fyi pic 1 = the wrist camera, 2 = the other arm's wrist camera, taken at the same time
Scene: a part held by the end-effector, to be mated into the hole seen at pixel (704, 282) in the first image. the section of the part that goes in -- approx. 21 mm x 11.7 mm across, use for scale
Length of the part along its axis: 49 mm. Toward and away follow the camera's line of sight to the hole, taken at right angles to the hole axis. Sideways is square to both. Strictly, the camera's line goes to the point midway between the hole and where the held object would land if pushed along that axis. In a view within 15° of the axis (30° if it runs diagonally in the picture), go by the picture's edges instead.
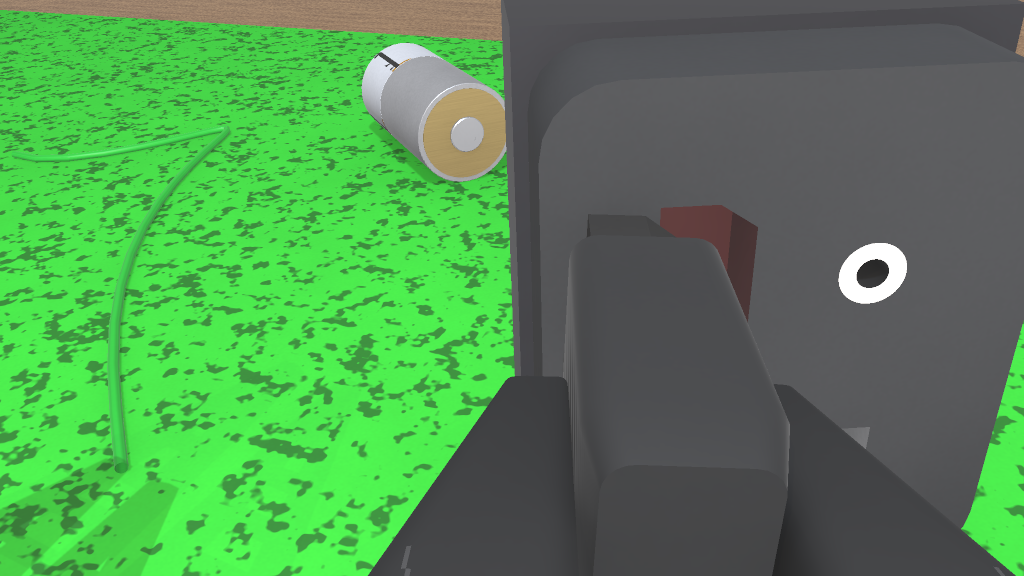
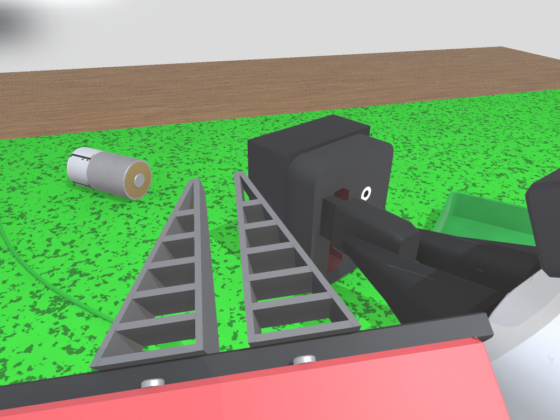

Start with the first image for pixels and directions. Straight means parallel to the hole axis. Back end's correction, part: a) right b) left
a
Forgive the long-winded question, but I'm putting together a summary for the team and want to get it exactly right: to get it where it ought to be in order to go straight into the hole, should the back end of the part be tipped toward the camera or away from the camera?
Away
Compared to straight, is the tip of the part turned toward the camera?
No
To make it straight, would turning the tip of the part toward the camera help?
Yes
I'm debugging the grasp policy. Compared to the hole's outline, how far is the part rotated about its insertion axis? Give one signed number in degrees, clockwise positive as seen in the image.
3.0°
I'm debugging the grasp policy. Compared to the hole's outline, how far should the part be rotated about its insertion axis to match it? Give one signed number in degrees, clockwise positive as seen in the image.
-3.0°
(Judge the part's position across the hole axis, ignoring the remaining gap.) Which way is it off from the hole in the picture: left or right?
Left
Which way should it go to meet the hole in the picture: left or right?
Right
